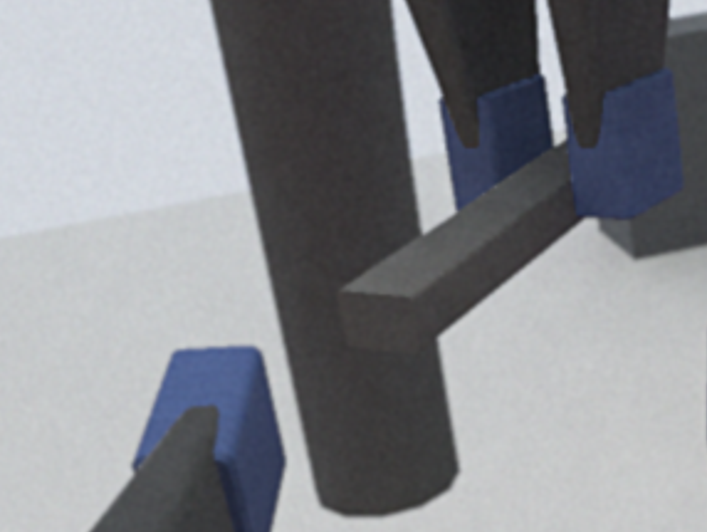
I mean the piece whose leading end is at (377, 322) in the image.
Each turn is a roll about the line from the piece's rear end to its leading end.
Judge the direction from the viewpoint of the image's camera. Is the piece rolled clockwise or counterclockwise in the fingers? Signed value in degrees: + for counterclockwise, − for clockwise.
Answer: -3
